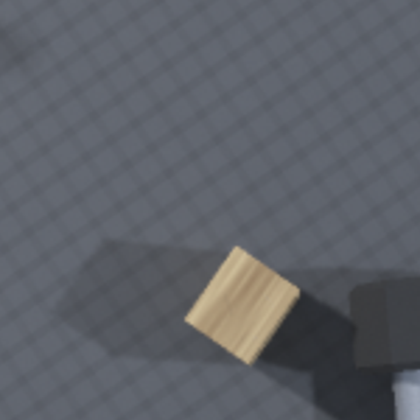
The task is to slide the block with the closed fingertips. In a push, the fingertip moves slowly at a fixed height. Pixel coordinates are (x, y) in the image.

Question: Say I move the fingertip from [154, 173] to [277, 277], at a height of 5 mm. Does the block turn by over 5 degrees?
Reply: Yes.
